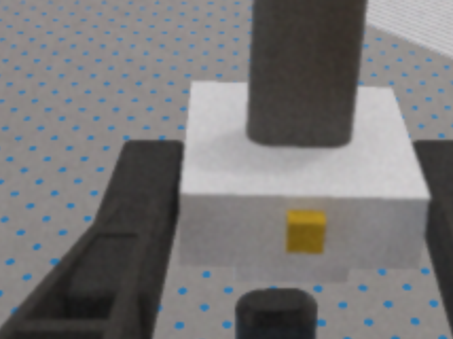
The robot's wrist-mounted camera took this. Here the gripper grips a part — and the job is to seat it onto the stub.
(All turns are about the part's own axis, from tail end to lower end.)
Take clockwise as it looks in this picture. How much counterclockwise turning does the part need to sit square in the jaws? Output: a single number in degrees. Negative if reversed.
-3
